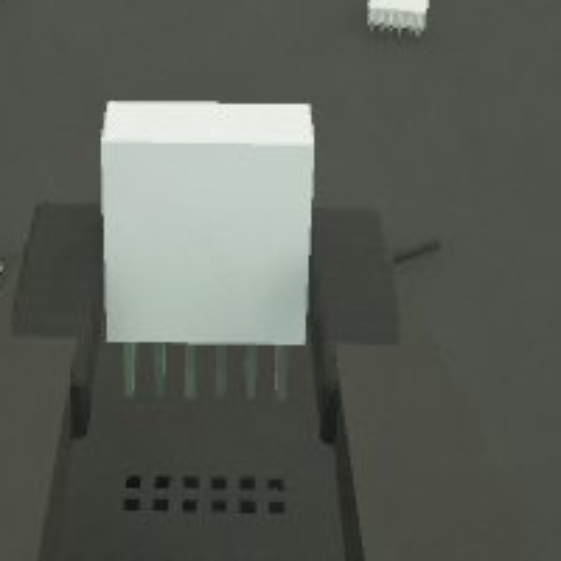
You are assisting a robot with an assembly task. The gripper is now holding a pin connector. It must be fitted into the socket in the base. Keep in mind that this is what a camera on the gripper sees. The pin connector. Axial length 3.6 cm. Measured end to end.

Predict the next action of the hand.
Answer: It's lined up and straight, so push it straight in.
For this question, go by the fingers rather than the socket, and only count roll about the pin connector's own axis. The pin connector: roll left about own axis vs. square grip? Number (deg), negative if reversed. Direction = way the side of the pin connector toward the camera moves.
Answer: 0
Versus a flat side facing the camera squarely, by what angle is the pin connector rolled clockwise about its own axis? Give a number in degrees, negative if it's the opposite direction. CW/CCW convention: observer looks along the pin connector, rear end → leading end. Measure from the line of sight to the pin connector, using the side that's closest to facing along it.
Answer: 0
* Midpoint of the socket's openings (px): (204, 493)
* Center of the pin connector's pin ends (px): (205, 383)
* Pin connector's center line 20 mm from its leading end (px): (206, 242)
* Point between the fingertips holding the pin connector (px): (207, 231)
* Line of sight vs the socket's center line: 43°
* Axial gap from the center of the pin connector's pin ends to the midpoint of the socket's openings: 16.9 mm
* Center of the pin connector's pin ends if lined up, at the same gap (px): (205, 385)
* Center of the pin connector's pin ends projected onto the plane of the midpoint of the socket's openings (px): (204, 491)
